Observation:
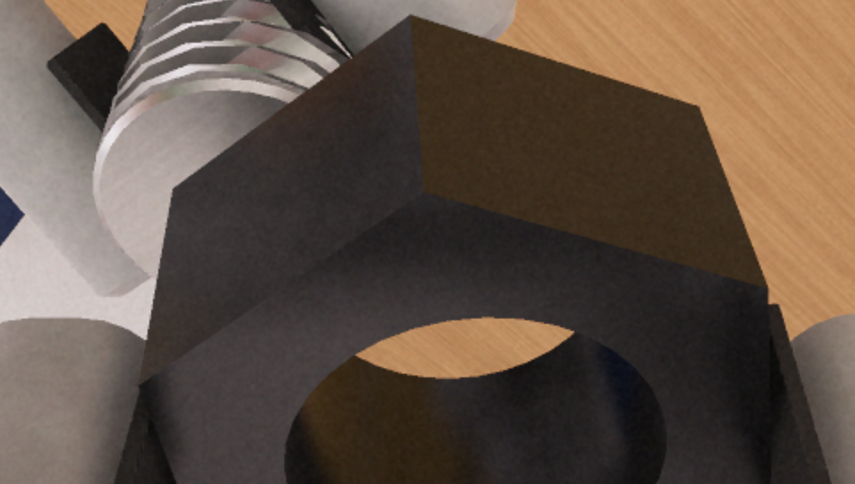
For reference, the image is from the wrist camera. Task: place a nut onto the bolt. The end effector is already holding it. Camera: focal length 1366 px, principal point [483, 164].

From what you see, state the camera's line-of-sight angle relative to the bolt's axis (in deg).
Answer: 38°
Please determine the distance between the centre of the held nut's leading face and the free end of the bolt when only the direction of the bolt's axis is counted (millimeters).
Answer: 7 mm
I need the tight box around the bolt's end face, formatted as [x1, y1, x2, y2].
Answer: [100, 90, 368, 302]
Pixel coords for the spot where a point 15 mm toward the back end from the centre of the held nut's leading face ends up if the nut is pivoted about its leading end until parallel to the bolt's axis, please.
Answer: [462, 435]
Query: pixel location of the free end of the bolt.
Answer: [235, 202]
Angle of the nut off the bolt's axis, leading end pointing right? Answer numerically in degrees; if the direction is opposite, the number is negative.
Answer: -3
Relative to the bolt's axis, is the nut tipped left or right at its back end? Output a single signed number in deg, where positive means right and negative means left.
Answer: +3
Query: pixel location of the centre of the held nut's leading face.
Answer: [456, 261]
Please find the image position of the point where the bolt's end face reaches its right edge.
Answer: [368, 212]
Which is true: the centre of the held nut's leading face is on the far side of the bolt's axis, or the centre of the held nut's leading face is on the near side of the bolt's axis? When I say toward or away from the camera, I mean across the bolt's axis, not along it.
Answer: Near side
